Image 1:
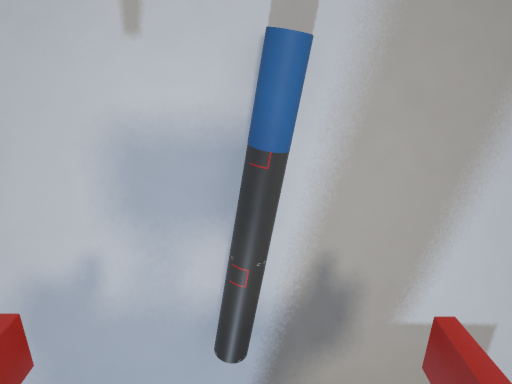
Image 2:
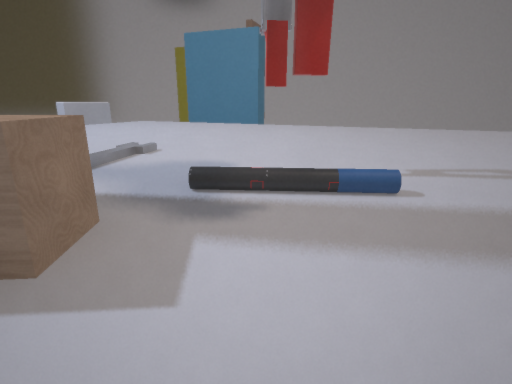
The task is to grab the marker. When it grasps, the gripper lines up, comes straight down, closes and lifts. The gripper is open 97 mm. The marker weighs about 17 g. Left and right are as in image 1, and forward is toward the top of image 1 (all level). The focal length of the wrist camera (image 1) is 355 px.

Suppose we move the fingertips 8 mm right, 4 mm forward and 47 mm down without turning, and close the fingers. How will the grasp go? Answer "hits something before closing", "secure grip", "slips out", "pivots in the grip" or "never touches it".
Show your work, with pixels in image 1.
Open fingertips: (125, 233) and (394, 236)
Their height above the table: 25 mm
Way in: clear.
Between the pads: nothing. They close 9 mm short of it.
Answer: never touches it

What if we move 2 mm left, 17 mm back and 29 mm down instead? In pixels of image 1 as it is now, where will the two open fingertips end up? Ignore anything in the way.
(85, 316) and (374, 318)

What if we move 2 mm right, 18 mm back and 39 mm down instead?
(109, 298) and (375, 300)

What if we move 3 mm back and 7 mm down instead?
(43, 330) and (412, 332)

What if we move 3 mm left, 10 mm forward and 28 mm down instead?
(63, 245) and (382, 248)
